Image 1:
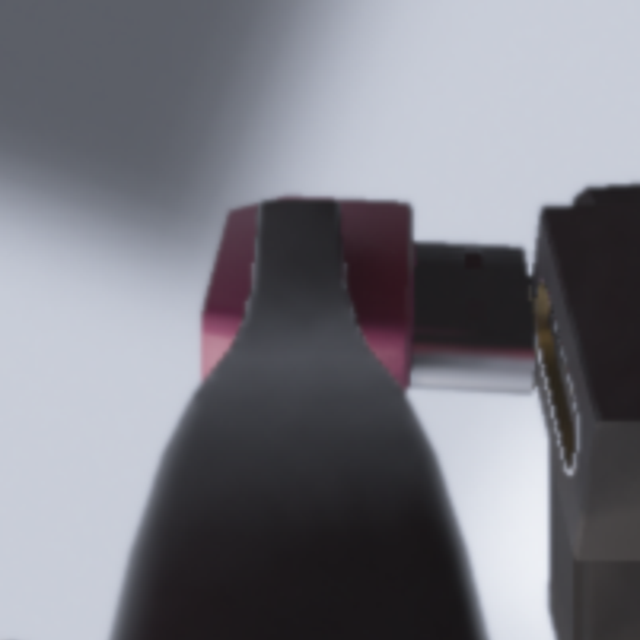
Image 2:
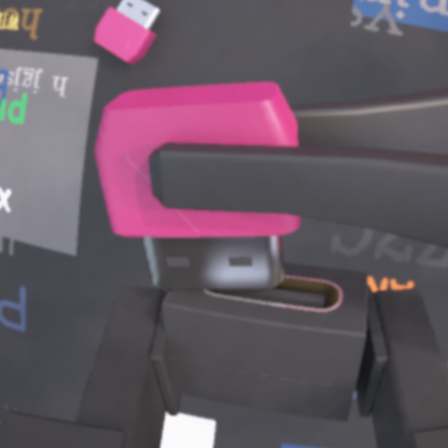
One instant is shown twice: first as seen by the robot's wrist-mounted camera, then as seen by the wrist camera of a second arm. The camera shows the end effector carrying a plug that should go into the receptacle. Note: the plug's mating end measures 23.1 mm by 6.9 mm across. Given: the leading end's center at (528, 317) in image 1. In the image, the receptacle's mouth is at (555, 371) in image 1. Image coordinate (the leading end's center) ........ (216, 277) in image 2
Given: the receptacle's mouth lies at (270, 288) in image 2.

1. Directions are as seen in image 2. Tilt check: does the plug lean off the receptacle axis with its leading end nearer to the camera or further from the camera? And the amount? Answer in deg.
1.1° nearer
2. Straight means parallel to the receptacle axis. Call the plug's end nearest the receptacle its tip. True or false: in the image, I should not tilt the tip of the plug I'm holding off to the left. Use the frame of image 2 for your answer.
False
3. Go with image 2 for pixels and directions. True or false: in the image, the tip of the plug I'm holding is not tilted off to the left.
True
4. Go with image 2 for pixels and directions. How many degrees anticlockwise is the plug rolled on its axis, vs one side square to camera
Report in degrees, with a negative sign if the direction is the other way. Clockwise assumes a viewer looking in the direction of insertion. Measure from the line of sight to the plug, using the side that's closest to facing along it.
-14.4
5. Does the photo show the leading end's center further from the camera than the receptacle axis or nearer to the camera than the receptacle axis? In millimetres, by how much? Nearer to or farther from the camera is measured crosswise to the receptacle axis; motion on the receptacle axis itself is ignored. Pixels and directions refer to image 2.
2 mm further
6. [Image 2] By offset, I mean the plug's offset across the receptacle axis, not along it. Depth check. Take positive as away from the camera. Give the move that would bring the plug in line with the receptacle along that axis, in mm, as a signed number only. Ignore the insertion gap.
-2
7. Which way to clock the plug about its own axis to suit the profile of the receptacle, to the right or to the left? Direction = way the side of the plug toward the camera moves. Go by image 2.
left
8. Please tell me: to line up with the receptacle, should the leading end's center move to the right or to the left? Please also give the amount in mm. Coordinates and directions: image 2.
9 mm right
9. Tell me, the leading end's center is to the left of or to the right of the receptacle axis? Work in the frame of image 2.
left
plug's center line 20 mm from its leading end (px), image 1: (331, 306)
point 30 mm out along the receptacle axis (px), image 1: (242, 371)
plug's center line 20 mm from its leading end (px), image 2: (200, 170)
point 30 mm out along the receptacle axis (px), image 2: (275, 119)
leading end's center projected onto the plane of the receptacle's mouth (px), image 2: (217, 282)
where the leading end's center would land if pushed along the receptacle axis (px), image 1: (540, 317)
